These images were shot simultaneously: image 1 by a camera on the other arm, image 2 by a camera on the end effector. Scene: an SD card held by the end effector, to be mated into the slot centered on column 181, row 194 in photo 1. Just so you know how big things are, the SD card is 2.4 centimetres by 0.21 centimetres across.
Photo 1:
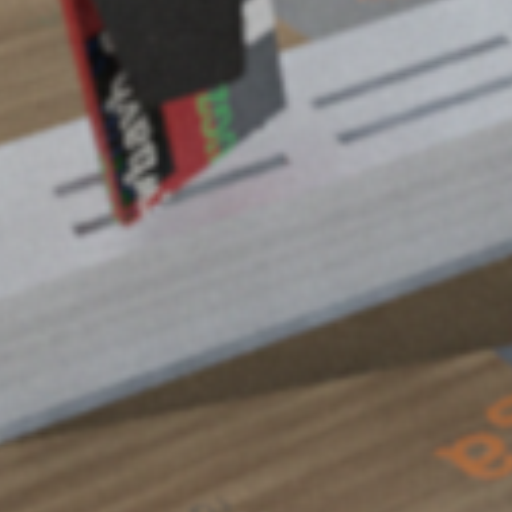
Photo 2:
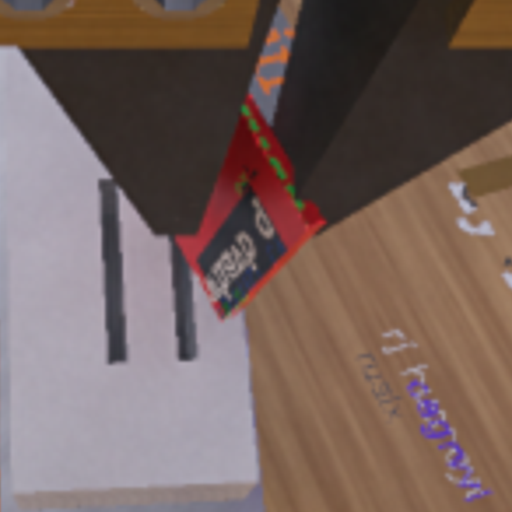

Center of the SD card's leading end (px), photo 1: (203, 163)
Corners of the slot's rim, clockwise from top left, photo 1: (71, 226), (283, 152), (290, 163), (76, 237)
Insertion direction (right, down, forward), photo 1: [0.15, 0.86, 0.49]
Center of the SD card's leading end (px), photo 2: (181, 234)
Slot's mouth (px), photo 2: (180, 264)
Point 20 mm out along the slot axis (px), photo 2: (193, 205)
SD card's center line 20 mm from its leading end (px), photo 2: (224, 169)
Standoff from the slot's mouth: 3.0 mm
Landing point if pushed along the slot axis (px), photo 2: (179, 242)
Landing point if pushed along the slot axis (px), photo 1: (208, 185)
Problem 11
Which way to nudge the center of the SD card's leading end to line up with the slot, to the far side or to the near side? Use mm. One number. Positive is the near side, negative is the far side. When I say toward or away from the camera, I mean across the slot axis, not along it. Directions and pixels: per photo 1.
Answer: 0.4
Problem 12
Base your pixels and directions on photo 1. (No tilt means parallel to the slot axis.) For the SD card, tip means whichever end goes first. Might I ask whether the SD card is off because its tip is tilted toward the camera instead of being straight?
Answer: No
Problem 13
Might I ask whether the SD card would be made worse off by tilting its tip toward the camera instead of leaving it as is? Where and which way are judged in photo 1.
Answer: No
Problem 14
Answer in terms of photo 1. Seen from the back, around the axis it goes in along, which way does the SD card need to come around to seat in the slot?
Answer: Clockwise
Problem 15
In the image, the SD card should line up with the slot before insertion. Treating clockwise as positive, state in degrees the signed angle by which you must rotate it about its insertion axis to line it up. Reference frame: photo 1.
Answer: +24°
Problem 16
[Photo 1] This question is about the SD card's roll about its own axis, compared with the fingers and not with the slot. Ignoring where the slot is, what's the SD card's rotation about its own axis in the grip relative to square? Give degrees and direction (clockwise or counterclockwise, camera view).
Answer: 27° counterclockwise
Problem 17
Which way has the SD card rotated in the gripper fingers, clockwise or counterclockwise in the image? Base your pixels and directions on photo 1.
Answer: Counterclockwise
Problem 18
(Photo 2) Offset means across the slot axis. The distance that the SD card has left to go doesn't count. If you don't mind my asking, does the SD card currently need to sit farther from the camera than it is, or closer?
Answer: closer
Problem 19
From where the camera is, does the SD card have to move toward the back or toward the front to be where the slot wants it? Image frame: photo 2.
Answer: front
